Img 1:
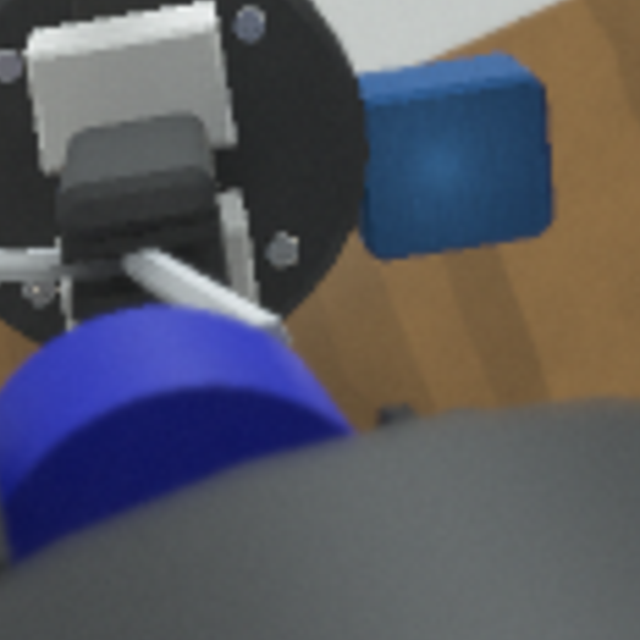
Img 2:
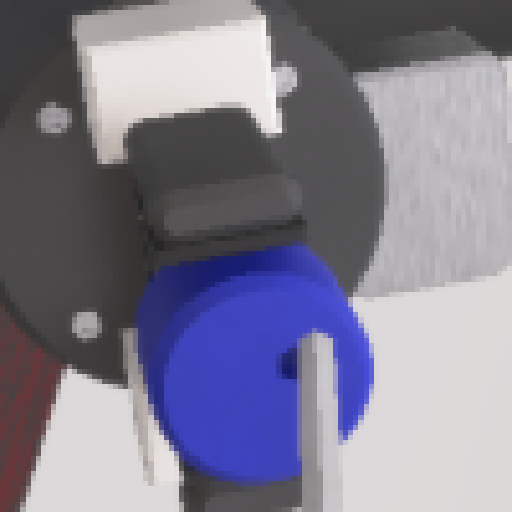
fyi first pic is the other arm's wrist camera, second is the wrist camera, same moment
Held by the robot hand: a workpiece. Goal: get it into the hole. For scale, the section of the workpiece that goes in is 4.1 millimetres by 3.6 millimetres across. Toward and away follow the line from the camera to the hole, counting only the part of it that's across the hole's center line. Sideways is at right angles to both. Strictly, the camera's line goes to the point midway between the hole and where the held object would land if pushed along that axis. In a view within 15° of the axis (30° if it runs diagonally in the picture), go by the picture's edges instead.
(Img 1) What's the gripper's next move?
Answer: Tilt the workpiece's back end 5° to the right and 8° nearer to the camera, pivoting on its tip. Roll it 4° anticlockwise, as seen from its back end. Shift the workpiece 9 mm to the left and 6 mm nearer to the camera. Then guide it straight in.
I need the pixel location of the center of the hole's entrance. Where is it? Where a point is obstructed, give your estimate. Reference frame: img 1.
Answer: [183, 426]
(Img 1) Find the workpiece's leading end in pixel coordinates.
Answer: [267, 342]
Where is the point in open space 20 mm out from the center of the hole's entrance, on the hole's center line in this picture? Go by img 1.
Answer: [144, 346]
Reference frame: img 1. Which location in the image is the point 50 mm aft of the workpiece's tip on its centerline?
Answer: [171, 281]
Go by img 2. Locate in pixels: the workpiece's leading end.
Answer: [315, 348]
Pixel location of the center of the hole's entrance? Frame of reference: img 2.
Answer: [295, 363]
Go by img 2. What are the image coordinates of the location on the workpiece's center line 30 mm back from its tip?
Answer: [321, 469]
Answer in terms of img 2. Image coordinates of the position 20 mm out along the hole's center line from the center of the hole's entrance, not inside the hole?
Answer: [326, 428]
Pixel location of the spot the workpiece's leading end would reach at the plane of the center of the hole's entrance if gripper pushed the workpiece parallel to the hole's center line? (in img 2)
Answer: [280, 279]
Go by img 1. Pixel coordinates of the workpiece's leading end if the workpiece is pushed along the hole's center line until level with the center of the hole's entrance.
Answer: [330, 432]
